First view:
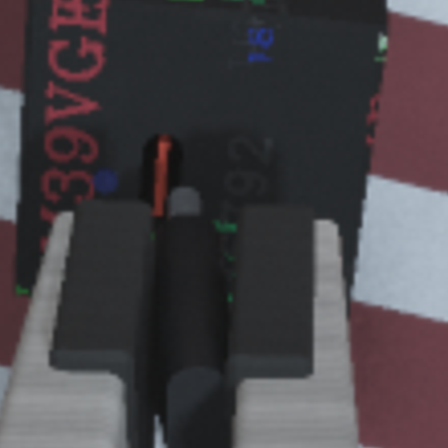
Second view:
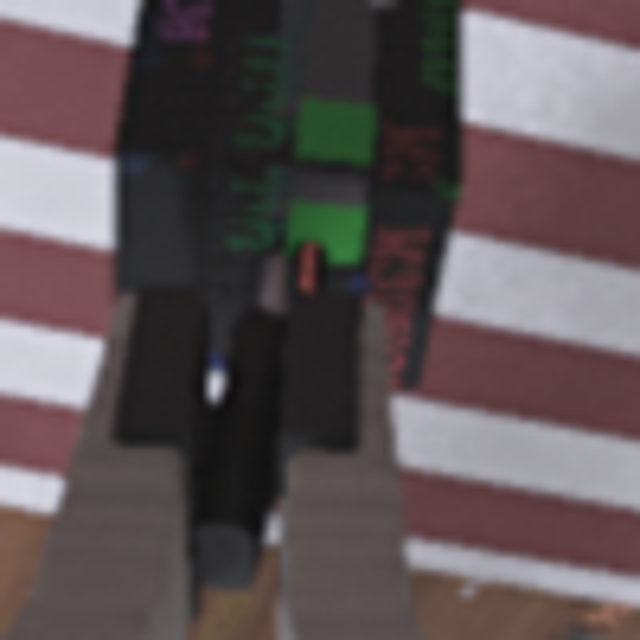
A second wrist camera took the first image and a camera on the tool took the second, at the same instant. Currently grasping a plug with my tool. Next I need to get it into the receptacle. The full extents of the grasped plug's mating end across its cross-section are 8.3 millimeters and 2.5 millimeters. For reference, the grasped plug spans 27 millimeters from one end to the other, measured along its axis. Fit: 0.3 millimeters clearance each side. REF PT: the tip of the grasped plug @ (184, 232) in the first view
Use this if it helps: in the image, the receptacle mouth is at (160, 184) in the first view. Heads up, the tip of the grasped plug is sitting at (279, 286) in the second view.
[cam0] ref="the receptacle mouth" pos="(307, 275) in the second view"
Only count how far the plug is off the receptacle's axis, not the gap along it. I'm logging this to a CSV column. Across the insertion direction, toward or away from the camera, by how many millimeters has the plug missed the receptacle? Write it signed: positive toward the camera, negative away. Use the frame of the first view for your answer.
-2.1
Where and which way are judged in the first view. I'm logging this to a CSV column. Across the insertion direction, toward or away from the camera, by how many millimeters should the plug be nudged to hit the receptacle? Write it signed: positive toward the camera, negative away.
2.1
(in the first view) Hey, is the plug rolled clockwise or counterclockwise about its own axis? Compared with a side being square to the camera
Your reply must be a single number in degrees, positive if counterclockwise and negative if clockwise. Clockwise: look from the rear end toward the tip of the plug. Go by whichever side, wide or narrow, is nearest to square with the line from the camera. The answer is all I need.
-3
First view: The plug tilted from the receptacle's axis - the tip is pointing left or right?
Left
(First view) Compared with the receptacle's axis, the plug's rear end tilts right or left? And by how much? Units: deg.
5 deg right
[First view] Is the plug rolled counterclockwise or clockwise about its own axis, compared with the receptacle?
Counterclockwise
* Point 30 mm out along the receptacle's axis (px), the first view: (131, 391)
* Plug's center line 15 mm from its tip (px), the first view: (191, 332)
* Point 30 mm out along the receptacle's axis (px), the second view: (285, 577)
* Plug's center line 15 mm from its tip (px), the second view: (250, 431)
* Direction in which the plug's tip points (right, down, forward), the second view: [0.11, -0.78, 0.62]
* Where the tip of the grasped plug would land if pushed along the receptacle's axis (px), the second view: (281, 255)
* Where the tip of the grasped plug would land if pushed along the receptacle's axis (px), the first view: (186, 211)
